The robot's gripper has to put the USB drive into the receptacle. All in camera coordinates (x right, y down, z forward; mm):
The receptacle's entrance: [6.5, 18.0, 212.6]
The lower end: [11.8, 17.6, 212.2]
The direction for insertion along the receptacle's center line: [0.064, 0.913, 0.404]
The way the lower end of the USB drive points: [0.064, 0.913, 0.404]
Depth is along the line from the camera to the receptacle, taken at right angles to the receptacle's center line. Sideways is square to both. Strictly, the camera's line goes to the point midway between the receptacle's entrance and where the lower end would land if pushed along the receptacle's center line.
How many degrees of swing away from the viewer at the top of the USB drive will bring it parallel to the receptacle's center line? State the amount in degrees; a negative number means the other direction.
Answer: 0.0
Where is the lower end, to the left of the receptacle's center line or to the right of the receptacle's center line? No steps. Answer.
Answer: Right
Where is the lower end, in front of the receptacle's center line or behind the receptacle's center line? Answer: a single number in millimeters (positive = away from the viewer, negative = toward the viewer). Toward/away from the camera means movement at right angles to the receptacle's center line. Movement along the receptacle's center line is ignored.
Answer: -0.2
